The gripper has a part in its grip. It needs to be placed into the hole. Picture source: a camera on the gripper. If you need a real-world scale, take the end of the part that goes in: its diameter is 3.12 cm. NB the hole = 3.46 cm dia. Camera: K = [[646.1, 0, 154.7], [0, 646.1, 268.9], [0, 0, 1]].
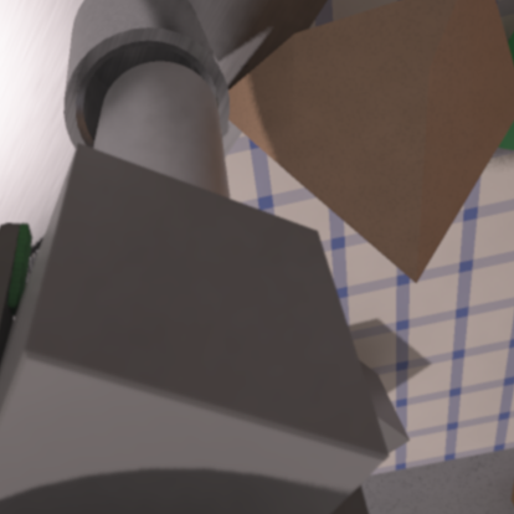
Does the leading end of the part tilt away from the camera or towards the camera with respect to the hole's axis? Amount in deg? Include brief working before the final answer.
If it were straight, the part would be seen about 23° from end-on
It's seen about 24° from end-on
Its back end leans 24 - 23 = 1° away from the camera, so its leading end points towards the camera
So: Towards, 1 degree
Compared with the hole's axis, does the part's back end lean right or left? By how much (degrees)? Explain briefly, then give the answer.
Leading end at (160, 119)
50 mm back along its center line: (156, 223)
If it were straight, that would be at (179, 218)
The difference has a component of 23.2 px left
At about 4.91 px/mm, that's 23.2 / 4.91 = 4.7 mm
Its back end leans asin(4.7 / 50) = 5° that way, so its leading end points right
So: Left, 5 degrees
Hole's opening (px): (147, 113)
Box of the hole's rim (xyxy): [83, 48, 210, 170]
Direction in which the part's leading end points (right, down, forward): [0.02, -0.61, 0.79]
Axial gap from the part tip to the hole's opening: 3.6 mm
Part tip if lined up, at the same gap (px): (148, 118)
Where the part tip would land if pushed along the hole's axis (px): (159, 114)
